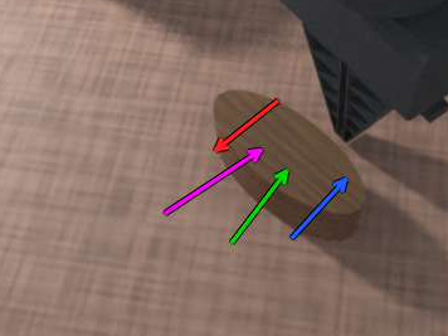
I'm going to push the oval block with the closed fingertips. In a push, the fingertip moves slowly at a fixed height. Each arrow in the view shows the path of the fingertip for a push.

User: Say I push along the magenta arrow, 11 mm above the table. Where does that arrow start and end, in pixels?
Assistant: From [165, 212] to [260, 150]

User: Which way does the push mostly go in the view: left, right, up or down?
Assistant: right

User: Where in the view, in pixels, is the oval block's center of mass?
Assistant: [285, 164]

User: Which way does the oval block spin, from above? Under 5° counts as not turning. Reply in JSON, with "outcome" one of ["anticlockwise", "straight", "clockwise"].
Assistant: {"outcome": "clockwise"}
